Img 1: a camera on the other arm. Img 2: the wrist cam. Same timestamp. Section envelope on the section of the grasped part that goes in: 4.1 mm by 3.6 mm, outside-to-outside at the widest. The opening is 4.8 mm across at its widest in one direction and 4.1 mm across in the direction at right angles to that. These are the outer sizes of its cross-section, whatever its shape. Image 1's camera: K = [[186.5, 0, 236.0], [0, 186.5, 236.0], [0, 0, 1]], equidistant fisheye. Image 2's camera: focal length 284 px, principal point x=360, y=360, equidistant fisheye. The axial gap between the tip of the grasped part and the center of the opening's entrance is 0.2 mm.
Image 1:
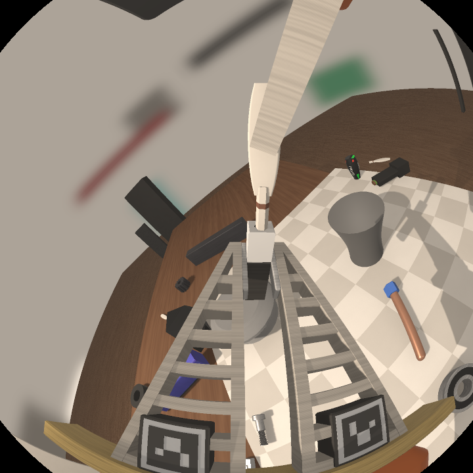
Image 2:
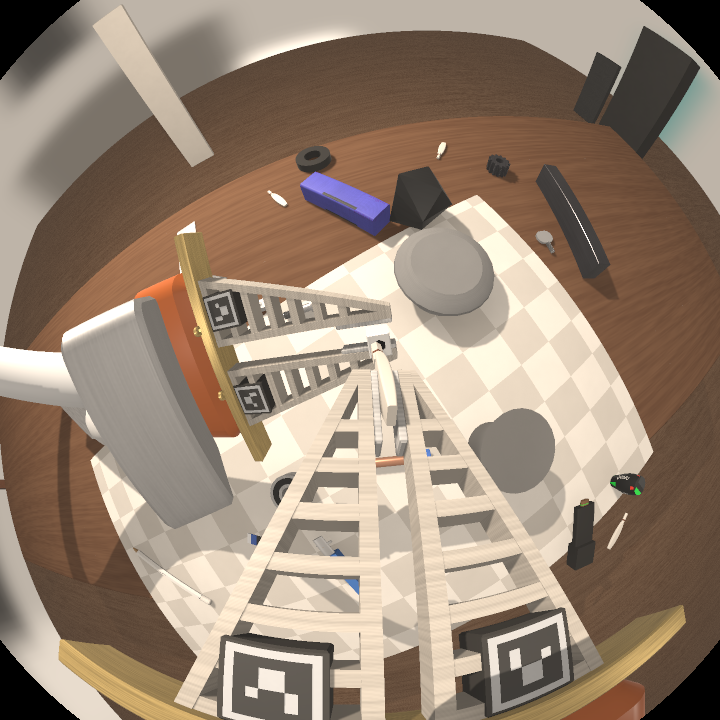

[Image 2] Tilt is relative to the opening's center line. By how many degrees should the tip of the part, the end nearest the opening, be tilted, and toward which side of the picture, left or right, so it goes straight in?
2° to the right
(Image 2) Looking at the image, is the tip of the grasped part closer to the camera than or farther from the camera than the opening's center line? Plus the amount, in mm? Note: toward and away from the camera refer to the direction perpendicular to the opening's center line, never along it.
farther, 0.1 mm
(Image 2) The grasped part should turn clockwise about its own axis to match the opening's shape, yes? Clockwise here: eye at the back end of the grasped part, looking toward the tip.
no
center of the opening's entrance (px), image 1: x=260, y=226
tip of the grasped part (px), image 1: x=261, y=227
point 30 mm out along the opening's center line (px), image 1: x=266, y=136
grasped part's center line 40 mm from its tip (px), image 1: x=264, y=101
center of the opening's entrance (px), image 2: x=379, y=345
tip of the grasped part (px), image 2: x=375, y=346
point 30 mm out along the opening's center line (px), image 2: x=386, y=385
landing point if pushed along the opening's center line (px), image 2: x=375, y=346
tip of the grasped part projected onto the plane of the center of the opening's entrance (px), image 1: x=261, y=228
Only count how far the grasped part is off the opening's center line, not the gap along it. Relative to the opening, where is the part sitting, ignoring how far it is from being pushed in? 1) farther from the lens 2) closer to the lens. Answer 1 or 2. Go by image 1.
2
